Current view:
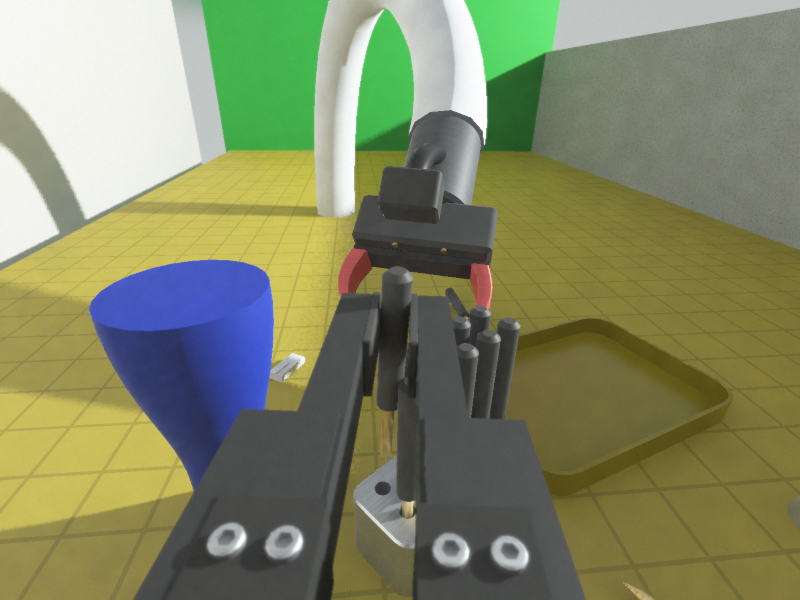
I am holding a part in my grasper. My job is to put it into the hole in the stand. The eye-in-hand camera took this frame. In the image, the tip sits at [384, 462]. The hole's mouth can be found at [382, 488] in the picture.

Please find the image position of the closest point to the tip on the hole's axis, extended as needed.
[382, 460]
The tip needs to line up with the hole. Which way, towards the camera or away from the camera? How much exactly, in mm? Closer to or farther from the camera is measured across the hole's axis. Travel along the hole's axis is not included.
Away, 1 mm
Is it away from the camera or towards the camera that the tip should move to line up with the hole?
Away
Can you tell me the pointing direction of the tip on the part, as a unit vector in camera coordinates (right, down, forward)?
[-0.06, 0.85, 0.52]
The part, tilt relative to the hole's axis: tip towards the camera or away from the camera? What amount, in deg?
Away, 4°
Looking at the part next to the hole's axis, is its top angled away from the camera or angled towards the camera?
Towards
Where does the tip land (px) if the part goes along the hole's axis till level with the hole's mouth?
[385, 490]
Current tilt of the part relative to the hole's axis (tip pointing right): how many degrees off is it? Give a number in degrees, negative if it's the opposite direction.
-3
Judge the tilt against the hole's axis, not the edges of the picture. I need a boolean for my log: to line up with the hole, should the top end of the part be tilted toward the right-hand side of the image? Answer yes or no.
no
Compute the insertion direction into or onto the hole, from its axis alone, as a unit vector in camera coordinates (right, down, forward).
[-0.02, 0.89, 0.45]
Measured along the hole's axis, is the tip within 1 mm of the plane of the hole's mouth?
No
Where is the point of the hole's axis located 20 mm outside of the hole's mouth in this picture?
[382, 455]
